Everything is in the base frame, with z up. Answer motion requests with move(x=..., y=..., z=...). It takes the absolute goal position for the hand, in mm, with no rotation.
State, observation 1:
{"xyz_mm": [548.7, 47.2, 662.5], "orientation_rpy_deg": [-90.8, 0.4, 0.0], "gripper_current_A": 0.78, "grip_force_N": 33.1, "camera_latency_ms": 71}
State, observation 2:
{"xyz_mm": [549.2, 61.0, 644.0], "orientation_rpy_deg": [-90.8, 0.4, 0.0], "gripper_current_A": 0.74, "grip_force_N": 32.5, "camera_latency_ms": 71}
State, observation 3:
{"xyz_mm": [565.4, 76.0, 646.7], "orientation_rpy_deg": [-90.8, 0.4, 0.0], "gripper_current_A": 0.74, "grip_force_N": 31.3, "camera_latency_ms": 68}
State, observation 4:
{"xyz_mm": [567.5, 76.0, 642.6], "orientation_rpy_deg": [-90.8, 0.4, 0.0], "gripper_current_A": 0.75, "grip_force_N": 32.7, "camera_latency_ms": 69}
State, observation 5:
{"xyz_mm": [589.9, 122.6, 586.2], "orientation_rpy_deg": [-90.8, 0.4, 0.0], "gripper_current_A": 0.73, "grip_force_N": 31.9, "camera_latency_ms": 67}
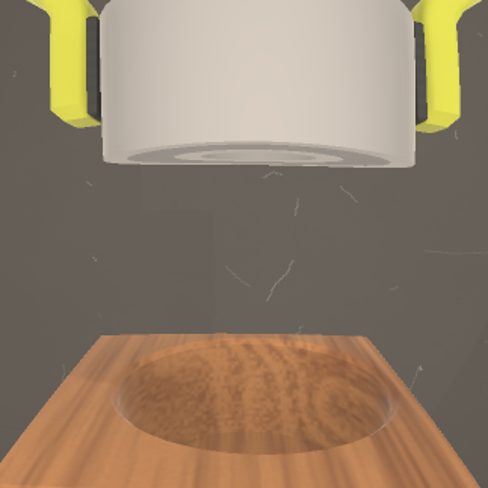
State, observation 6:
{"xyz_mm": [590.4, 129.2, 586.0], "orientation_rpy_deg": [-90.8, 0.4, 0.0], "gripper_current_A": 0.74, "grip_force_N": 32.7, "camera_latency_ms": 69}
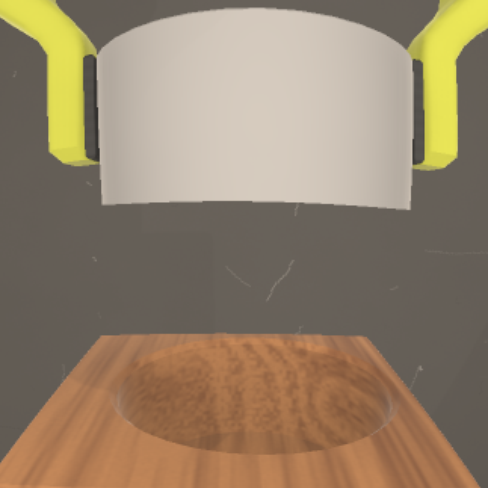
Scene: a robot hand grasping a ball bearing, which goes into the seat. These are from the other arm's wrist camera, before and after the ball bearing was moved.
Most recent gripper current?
0.74 A
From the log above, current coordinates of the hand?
[590.4, 129.2, 586.0]
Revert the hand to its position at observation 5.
move(x=589.9, y=122.6, z=586.2)
